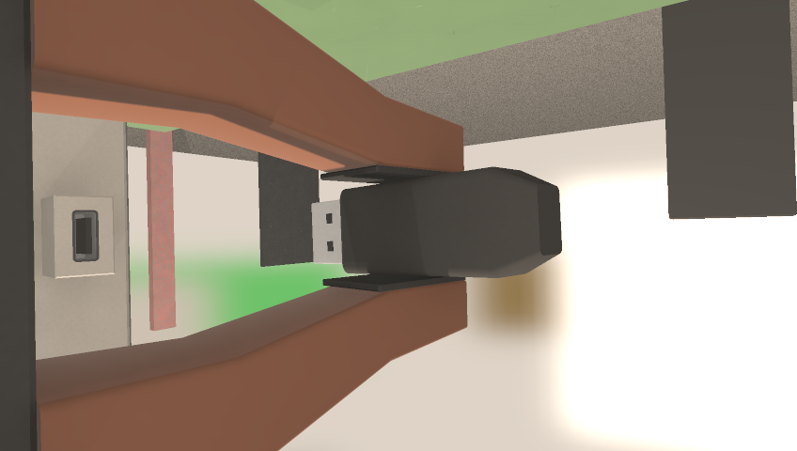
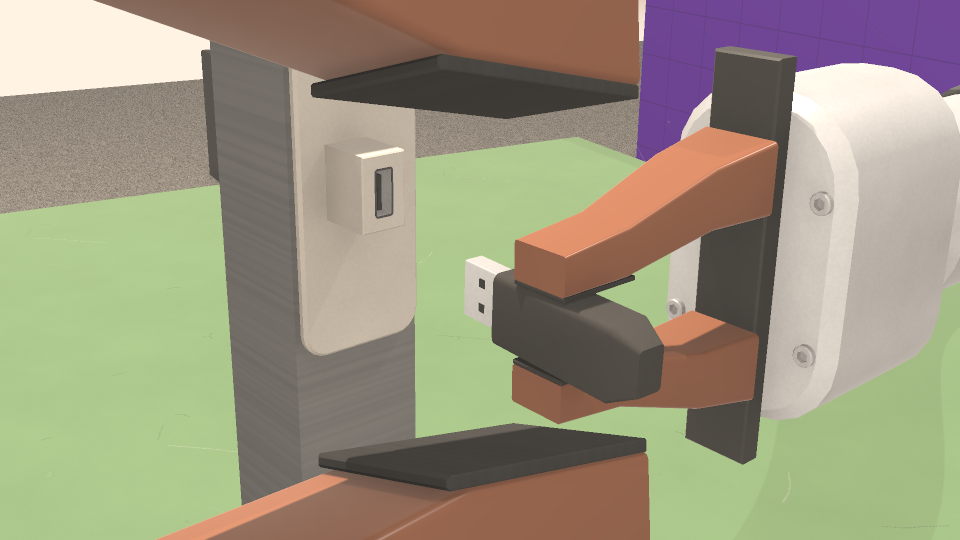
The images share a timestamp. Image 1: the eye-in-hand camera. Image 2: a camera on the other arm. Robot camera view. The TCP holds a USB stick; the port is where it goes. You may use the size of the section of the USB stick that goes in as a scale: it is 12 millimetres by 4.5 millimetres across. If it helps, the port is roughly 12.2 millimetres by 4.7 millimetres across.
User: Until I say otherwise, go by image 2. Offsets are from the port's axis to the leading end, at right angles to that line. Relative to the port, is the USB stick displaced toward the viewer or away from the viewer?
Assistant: Toward the viewer
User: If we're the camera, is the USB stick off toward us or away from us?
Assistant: toward us
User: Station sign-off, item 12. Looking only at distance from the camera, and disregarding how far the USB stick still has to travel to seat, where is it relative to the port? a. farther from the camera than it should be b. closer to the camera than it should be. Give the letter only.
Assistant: b
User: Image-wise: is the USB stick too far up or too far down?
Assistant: Too far down
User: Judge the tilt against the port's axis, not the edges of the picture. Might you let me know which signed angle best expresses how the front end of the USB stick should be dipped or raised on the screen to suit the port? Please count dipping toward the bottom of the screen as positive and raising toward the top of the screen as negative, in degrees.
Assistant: +2°
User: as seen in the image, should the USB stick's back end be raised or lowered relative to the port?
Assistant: it should be raised.
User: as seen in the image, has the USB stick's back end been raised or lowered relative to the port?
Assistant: it's been lowered.
